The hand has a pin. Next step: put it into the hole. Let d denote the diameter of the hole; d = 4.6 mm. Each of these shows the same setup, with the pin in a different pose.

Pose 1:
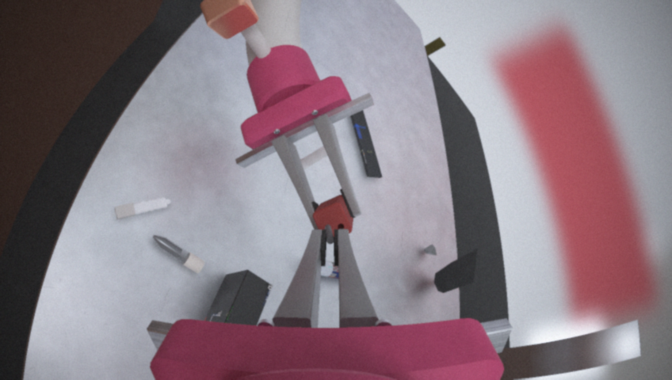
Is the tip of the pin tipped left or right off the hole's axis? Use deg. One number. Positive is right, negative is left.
-5.5
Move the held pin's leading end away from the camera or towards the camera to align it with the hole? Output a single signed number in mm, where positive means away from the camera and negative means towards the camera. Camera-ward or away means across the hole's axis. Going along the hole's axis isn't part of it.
-3

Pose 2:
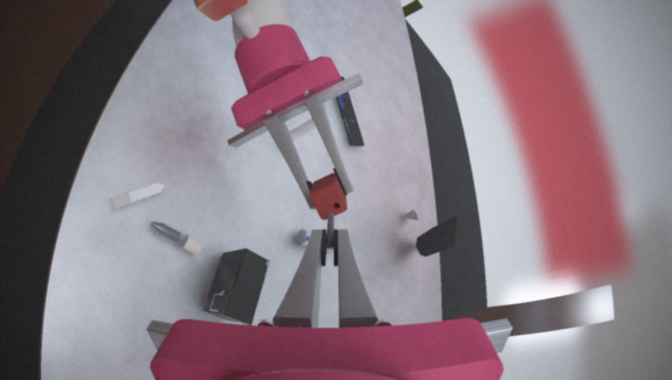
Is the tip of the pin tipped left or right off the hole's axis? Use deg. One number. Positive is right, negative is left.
0.0
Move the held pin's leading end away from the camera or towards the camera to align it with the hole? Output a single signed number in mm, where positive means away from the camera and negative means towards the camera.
-1

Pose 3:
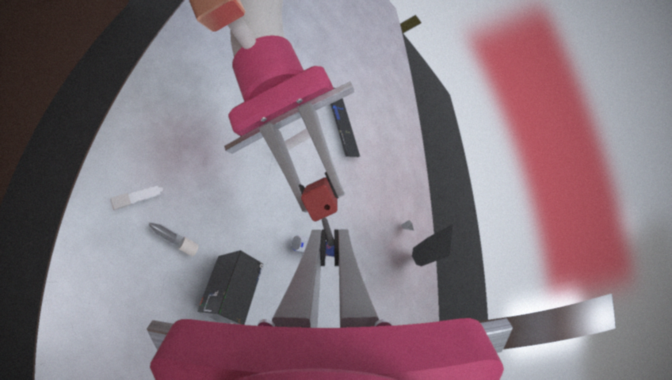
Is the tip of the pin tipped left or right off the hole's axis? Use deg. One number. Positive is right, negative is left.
-6.1
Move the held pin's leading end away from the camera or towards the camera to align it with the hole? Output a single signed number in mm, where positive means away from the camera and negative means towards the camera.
-3

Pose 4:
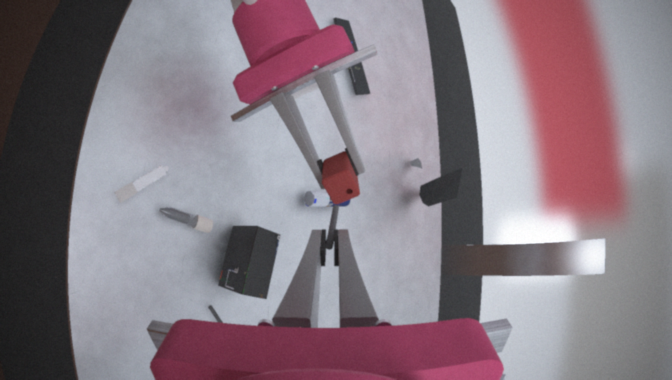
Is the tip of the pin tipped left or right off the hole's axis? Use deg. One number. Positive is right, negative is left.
4.5
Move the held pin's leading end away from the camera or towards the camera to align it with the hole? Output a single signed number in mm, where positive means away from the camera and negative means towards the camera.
-2

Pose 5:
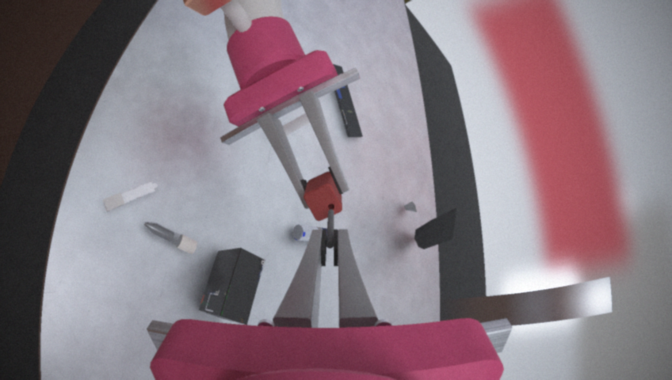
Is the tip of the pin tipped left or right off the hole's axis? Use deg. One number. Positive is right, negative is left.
0.0
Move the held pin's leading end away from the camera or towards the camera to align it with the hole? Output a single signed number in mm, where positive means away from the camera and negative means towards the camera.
0

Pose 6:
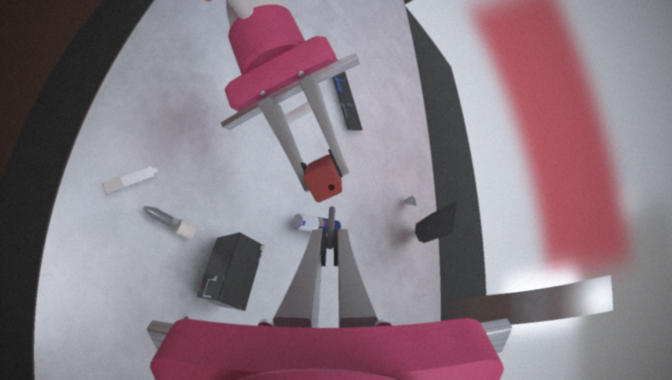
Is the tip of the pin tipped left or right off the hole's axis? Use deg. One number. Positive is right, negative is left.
0.8
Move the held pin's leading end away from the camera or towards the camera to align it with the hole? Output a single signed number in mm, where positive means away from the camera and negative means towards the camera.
-10
